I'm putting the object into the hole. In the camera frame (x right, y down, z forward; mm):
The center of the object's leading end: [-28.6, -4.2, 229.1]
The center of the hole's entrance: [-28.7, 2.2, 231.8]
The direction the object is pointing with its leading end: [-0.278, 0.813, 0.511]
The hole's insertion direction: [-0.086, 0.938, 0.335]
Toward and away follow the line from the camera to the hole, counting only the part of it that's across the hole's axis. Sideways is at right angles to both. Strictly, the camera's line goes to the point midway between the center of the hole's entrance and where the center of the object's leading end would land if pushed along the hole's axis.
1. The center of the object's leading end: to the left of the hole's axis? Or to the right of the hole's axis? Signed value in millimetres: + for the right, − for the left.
-0.5

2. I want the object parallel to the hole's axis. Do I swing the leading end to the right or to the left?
right

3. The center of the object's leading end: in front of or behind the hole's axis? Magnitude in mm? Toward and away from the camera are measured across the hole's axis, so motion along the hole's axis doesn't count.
in front, 0.4 mm

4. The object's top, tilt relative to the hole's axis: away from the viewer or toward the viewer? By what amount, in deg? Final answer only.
toward, 13°
